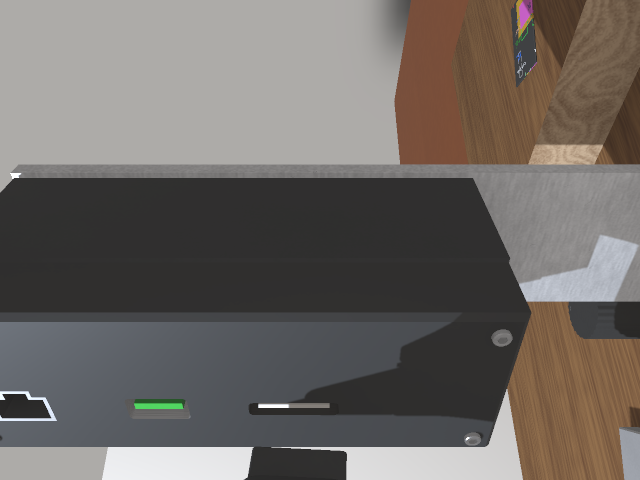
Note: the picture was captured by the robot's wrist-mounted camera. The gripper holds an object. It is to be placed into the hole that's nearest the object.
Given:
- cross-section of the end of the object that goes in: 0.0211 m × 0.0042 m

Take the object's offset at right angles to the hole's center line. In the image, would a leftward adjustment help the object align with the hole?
Yes
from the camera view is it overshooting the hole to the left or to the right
to the right
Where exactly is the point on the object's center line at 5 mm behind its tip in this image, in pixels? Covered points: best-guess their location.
[297, 474]
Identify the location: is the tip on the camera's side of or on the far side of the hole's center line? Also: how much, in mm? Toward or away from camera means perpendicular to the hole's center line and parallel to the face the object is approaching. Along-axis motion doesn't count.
2 mm to the far side
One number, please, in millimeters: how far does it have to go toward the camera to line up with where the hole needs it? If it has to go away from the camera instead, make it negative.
+2 mm
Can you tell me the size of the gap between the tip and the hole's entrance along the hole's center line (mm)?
10
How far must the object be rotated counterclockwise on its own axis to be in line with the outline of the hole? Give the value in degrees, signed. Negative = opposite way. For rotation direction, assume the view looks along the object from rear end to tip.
0
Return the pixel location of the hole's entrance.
[293, 409]
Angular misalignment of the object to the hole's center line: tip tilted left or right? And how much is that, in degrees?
3° right
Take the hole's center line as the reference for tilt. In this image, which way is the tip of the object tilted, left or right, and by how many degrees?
Right, 3 degrees
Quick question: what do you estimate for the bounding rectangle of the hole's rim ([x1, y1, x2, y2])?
[248, 403, 339, 415]
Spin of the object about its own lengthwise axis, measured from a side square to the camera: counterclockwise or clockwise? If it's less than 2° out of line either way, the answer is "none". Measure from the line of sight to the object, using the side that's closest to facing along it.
Counterclockwise
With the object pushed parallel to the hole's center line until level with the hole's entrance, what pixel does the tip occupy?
[300, 414]
